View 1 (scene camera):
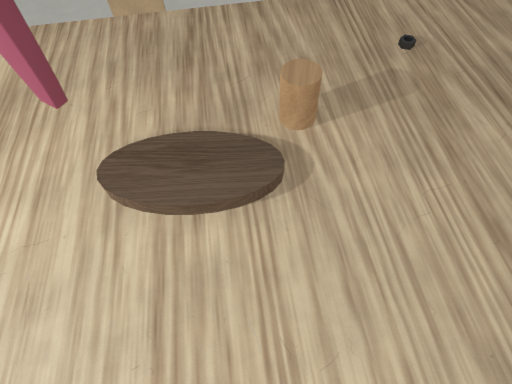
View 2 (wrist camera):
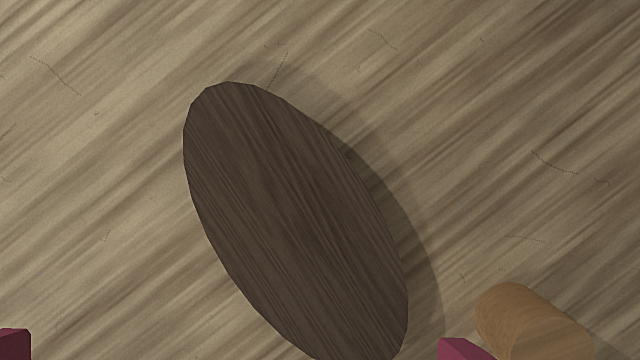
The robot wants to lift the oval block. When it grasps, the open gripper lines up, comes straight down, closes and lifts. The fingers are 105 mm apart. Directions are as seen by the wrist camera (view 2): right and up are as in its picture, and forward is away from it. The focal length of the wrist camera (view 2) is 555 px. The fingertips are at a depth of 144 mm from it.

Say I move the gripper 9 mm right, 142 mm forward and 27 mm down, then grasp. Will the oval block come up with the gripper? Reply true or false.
false

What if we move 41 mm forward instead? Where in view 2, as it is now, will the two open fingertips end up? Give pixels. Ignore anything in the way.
(95, 310) and (411, 317)
